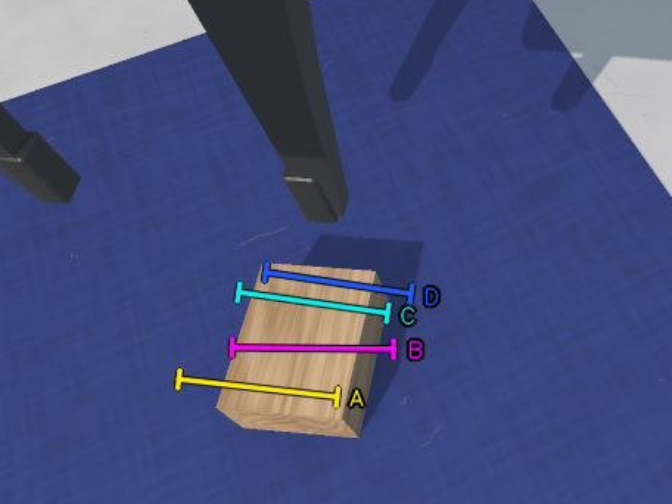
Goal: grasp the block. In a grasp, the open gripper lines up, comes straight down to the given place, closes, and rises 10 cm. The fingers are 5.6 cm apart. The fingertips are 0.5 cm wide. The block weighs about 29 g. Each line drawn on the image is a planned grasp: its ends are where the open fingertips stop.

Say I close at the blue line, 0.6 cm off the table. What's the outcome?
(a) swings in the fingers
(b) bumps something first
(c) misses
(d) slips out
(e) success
d
